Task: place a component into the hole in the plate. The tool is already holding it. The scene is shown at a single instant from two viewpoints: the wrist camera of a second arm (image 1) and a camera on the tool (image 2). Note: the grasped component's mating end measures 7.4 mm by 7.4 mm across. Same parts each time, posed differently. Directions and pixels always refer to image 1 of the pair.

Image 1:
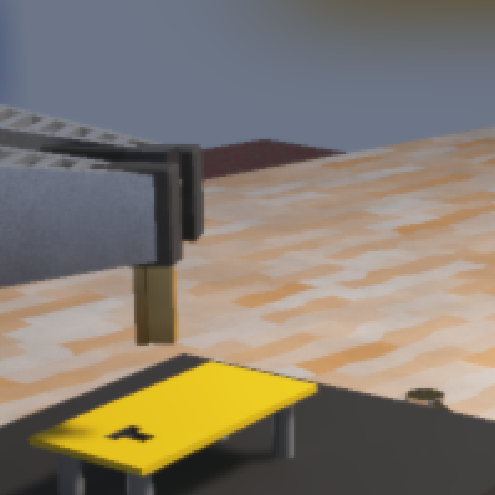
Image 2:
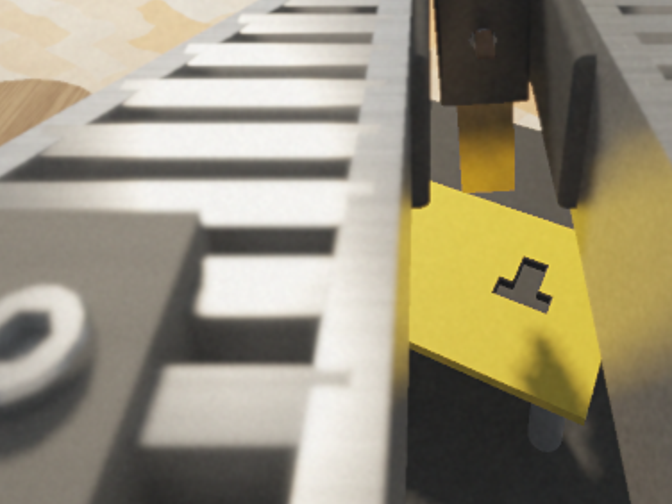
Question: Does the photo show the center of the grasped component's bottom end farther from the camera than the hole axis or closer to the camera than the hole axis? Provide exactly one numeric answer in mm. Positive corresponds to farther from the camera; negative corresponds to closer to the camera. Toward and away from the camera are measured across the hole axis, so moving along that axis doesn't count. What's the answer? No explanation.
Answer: 5.4
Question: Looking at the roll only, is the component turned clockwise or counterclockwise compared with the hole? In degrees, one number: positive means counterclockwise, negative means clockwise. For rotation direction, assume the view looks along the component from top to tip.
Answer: 25
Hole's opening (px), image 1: (133,435)
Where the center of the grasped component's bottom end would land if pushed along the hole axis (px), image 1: (161,424)

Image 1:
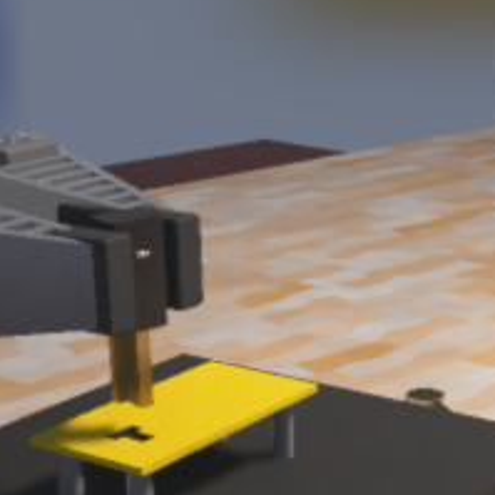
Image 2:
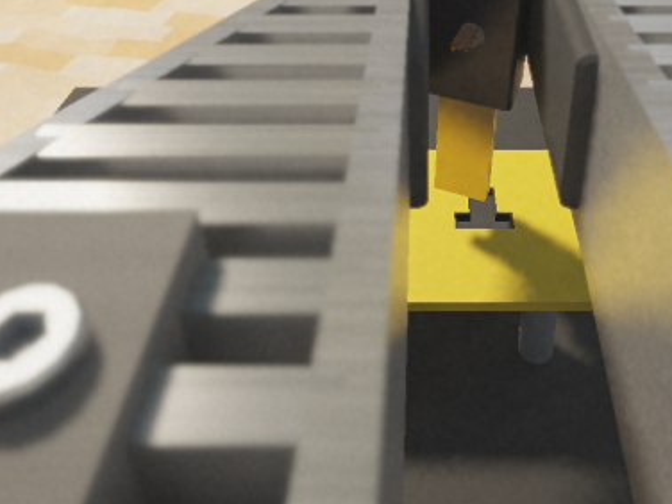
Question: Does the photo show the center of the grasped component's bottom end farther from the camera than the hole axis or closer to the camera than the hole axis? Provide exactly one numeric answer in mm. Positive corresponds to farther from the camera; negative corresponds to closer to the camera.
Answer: 2.5
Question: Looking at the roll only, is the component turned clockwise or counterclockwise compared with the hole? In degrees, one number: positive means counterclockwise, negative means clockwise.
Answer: -19
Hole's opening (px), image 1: (133,435)
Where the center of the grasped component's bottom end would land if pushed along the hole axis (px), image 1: (138,430)
